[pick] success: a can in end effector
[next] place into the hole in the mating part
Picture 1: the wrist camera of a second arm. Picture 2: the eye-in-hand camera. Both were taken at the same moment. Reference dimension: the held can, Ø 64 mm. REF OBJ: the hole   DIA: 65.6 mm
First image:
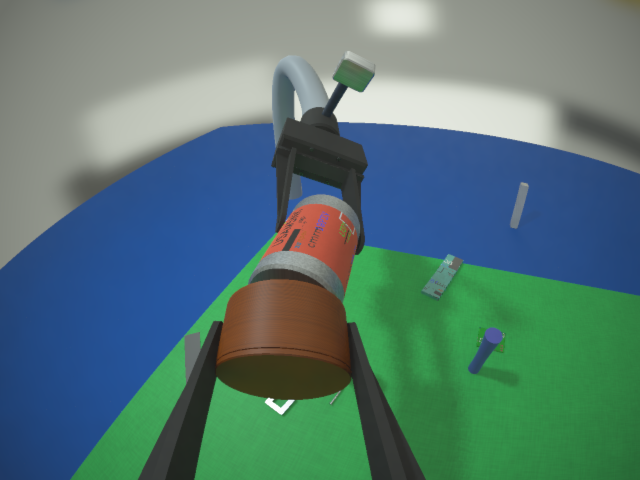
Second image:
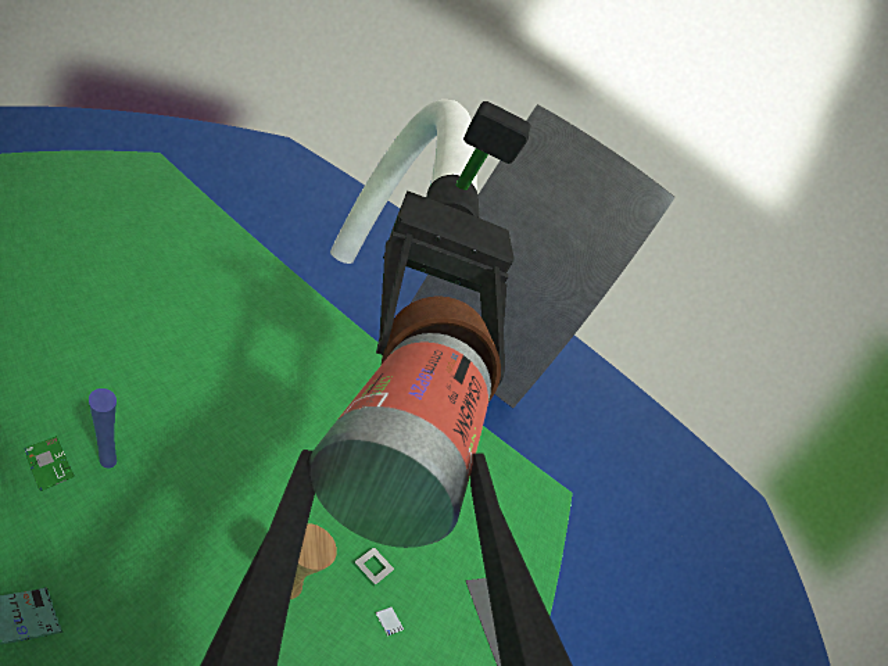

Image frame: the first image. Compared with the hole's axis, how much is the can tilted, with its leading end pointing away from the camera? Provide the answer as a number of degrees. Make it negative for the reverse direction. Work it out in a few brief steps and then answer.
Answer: Leading end at (291, 303)
50 mm back along its center line: (311, 257)
If it were straight, that would be at (294, 250)
The difference has a component of 4.0 px farther from the camera
At about 0.92 px/mm, that's 4.0 / 0.92 = 4.3 mm
Its tail end leans asin(4.3 / 50) = 5° that way, so its leading end points closer to the camera
So: -5
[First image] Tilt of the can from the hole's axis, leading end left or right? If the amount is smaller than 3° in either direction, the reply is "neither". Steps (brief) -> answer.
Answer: Leading end at (291, 303)
50 mm back along its center line: (311, 257)
If it were straight, that would be at (294, 250)
The difference has a component of 17.8 px right
At about 1.29 px/mm, that's 17.8 / 1.29 = 13.8 mm
Its tail end leans asin(13.8 / 50) = 16° that way, so its leading end points left
So: Left
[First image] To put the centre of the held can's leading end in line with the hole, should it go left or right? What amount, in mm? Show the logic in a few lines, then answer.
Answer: Leading end at (291, 303), hole at (286, 317)
Gap along the axis ≈ 10.5 mm
Pushed straight in, it lands at (290, 317)
Its miss has a component of 4.9 px right
Scale that way ≈ 1.6 px/mm
Offset = 4.9 / 1.6 = 3.1 mm
So: 3.1 mm left
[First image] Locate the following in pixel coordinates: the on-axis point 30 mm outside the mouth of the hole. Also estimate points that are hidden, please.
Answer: (288, 280)
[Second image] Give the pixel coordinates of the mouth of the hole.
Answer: (441, 375)
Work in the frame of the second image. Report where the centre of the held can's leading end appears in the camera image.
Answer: (437, 382)
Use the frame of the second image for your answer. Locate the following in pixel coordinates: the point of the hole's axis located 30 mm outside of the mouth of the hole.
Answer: (444, 401)
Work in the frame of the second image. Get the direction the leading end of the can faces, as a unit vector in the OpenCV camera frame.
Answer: [0.22, -0.37, 0.90]
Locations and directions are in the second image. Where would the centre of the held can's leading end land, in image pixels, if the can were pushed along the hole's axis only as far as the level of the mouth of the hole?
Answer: (436, 373)
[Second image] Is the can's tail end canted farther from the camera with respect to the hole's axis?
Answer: No
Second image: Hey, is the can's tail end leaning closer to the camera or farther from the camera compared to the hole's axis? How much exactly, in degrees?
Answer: 2° closer
